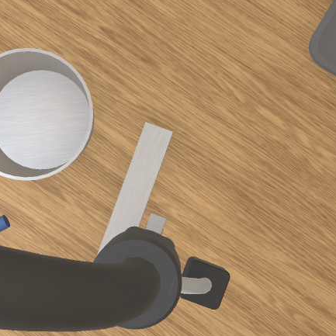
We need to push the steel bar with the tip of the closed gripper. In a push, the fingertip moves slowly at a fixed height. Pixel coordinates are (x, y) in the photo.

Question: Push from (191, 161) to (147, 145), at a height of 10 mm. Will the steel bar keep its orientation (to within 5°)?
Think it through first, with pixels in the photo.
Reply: In the photo, it goes mostly left.
The center of mass is at (134, 196).
The push's line passes above the center of mass.
Pushing left, above the center of mass, turns it counterclockwise.
Answer: No.
